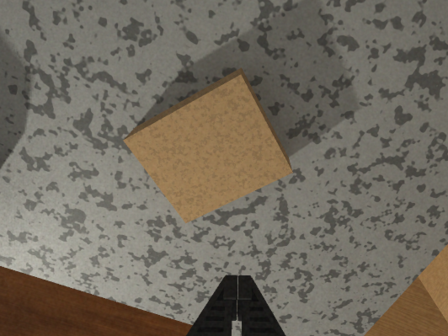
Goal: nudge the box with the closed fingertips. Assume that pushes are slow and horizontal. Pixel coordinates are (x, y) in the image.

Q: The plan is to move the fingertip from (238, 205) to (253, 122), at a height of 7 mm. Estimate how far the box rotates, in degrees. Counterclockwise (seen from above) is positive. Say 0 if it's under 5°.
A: 30

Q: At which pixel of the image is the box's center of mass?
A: (212, 149)

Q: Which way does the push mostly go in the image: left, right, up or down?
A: up
